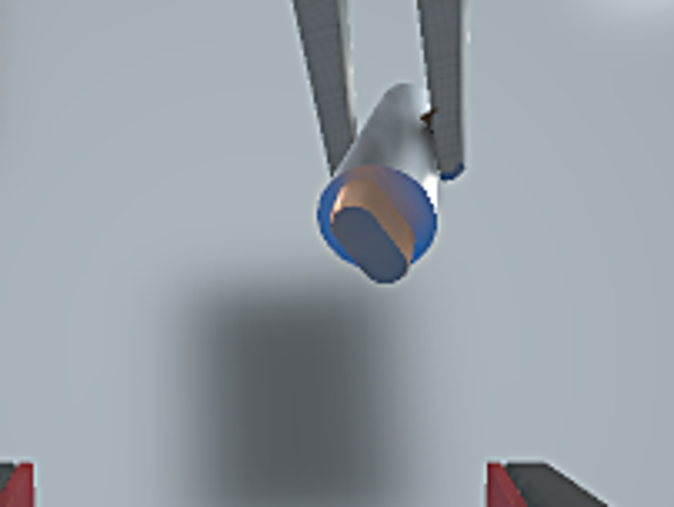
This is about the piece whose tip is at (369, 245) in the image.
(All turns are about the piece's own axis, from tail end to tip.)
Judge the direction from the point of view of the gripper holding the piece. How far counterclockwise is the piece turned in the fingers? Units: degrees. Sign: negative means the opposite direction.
-17
